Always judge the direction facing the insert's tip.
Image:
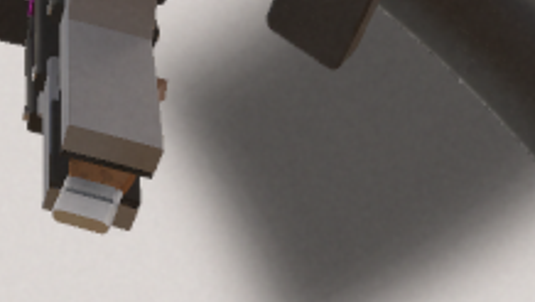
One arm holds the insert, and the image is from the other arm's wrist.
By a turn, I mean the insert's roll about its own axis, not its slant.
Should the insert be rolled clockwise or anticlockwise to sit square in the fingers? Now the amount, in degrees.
Clockwise, 11°

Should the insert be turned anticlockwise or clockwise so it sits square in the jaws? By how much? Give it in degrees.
Clockwise, 11°
